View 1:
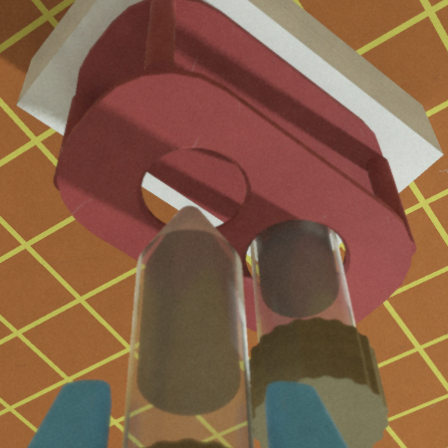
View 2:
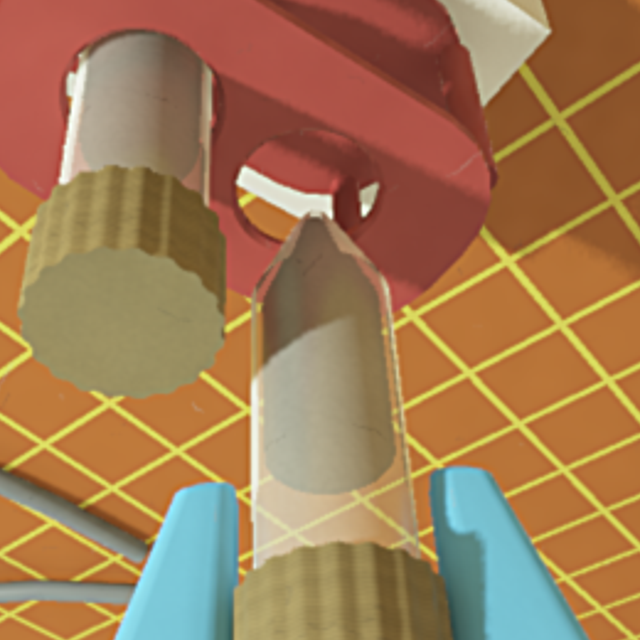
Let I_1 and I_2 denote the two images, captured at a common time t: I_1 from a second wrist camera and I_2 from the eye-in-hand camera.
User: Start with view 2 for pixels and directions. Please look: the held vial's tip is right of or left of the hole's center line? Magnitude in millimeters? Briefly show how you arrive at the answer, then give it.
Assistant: Tip at [315, 223], hole at [307, 195]
Gap along the axis ≈ 6.1 mm
Pushed straight in, it lands at [313, 194]
Its miss has a component of 5.7 px right
Scale that way ≈ 7.42 px/mm
Offset = 5.7 / 7.42 = 0.8 mm
Final answer: Right, 0.8 mm

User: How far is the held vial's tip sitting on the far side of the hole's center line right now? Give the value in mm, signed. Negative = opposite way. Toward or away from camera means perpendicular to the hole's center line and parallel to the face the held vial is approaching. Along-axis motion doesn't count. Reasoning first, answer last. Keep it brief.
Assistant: View 2: tip at [315, 223], hole at [307, 195]
View 1: tip at [189, 215], hole at [194, 194]
Let g be the gap along the axis, d the offset away from view 2's camera, and s the offset to the right in view 2
s ≈ 0.8 mm
In view 2 it looks 3.6 mm out along the axis: 0.6 g + 0.8 d = 3.6
In view 1 it looks 3.6 mm out along the axis: 0.57 g - 0.82 d - 0.01 s = 3.6
Solving: g = 6.2 mm, d = -0.1 mm
Final answer: -0.1
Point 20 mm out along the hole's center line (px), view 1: [194, 265]
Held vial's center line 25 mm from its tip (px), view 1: [189, 311]
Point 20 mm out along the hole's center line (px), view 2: [313, 297]
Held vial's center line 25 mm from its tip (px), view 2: [323, 360]
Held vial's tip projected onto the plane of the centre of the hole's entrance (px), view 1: [189, 195]
